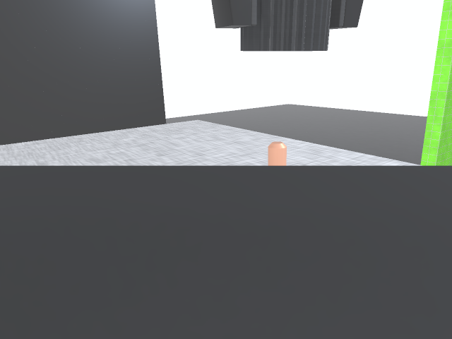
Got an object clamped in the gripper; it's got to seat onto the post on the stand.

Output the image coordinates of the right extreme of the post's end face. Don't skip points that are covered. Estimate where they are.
(282, 142)

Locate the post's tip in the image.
(277, 142)

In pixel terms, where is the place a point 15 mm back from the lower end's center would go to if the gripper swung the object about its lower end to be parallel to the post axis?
(283, 4)

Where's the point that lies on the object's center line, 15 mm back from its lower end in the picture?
(285, 4)

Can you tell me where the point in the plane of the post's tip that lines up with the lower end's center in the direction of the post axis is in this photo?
(282, 143)

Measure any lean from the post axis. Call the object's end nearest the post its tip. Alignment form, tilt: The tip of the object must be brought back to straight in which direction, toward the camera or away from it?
The tip must be brought back 3° toward the camera.

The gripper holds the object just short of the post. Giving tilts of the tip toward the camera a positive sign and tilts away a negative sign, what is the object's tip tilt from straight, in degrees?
-3°

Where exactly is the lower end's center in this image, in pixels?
(283, 50)

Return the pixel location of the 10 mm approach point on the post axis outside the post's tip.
(277, 117)

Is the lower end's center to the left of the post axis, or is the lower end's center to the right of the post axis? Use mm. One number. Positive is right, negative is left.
1.9

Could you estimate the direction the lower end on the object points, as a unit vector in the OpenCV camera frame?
[0.00, 0.93, 0.36]
